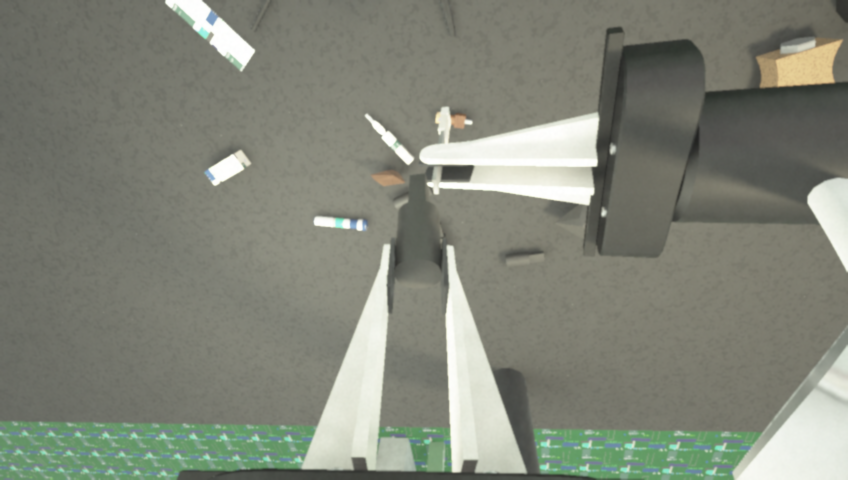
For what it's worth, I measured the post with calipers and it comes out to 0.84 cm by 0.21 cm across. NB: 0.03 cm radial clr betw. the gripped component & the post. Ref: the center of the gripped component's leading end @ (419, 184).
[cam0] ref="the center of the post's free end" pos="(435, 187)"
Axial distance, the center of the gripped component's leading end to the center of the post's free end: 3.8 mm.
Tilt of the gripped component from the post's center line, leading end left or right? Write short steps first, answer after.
Leading end at (419, 184)
50 mm back along its center line: (418, 263)
If it were straight, that would be at (406, 250)
The difference has a component of 14.2 px right
At about 2.4 px/mm, that's 14.2 / 2.4 = 5.9 mm
Its back end leans asin(5.9 / 50) = 7° that way, so its leading end points left
Answer: Left
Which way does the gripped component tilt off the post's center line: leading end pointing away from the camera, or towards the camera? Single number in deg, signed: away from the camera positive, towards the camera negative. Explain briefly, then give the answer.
If it were straight, the gripped component would be seen about 33° from end-on
It's seen about 41° from end-on
Its back end leans 41 - 33 = 8° away from the camera, so its leading end points towards the camera
Answer: -8
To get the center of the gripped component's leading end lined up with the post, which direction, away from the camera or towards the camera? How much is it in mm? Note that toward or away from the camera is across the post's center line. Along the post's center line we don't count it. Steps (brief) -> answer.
Leading end at (419, 184), post at (435, 187)
Gap along the axis ≈ 3.8 mm
Pushed straight on, it lands at (420, 180)
Its miss has a component of 3.5 px towards the camera
Scale that way ≈ 1.65 px/mm
Offset = 3.5 / 1.65 = 2.1 mm
Answer: Away, 2.1 mm
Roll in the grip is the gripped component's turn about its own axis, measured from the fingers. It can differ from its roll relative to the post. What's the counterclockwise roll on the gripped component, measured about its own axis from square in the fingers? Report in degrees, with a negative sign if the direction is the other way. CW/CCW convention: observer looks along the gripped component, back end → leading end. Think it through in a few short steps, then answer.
Across its leading end, its midline runs from (411, 185) to (427, 183)
Square in the fingers, that would run from (411, 184) to (427, 185)
So it's rolled about 10° counterclockwise
Answer: 10
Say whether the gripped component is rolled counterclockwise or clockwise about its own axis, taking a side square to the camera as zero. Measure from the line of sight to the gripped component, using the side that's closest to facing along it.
Counterclockwise
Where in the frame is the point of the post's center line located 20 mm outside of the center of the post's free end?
(431, 209)
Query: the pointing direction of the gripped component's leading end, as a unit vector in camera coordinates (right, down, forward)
[0.01, -0.75, 0.66]
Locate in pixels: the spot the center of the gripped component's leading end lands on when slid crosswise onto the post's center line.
(434, 191)
